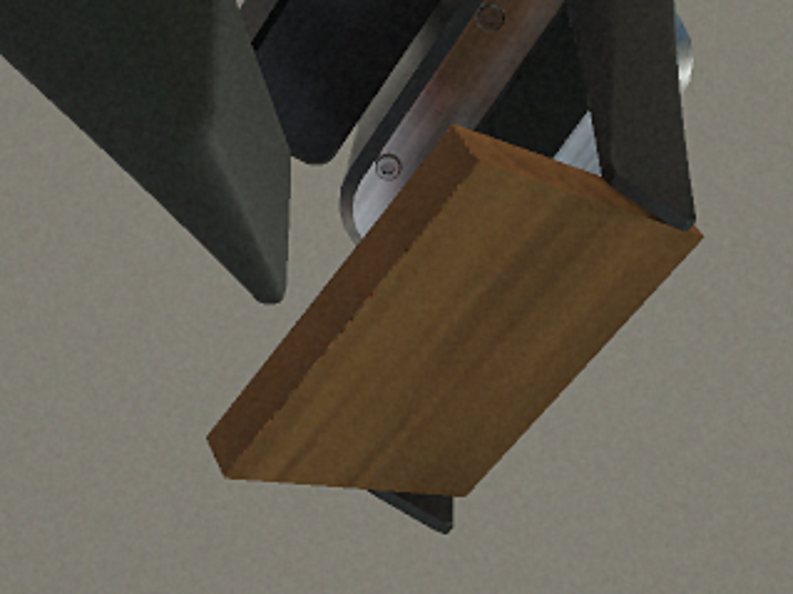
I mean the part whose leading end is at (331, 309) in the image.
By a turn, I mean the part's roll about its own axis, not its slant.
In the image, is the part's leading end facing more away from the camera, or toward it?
toward
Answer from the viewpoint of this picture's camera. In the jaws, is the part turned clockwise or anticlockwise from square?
clockwise
